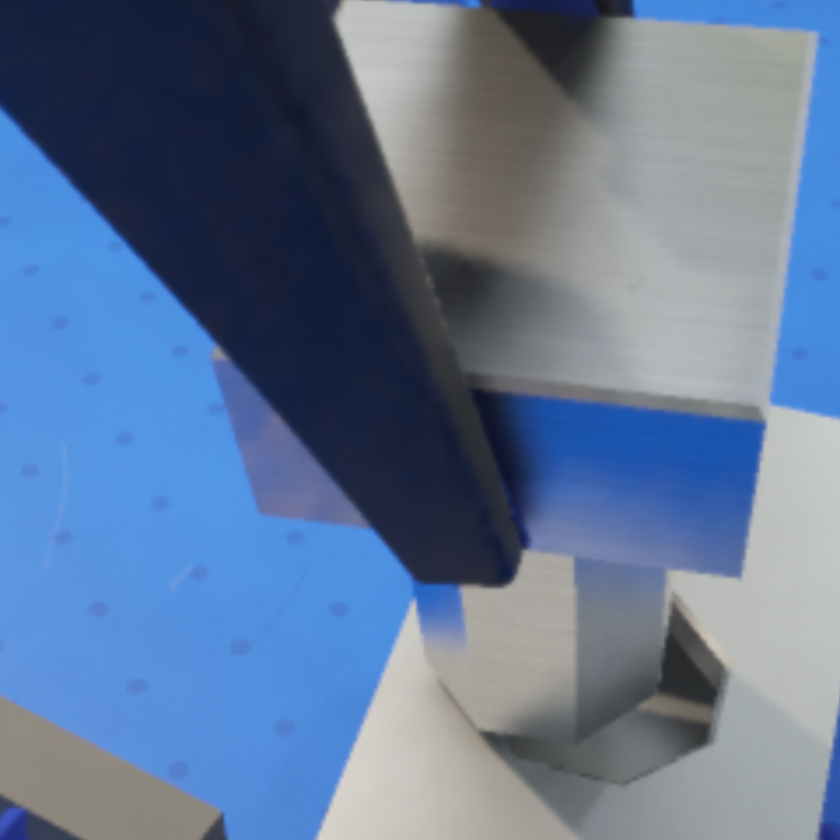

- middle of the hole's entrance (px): [598, 670]
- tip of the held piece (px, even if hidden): [548, 638]
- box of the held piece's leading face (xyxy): [437, 546, 659, 738]
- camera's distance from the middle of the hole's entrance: 24.1 cm
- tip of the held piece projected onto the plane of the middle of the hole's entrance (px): [546, 656]
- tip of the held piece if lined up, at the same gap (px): [601, 653]

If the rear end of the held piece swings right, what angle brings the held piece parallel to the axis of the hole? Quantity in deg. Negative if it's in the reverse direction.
4

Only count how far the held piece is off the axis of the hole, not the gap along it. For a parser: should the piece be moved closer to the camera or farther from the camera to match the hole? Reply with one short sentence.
It should be moved closer to the camera.

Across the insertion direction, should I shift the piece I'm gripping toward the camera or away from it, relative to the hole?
I should shift it toward the camera.

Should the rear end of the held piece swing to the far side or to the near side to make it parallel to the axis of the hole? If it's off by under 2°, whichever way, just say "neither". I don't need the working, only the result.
far side

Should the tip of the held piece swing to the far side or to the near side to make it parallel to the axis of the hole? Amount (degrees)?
9° to the near side
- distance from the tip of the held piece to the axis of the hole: 8.5 mm
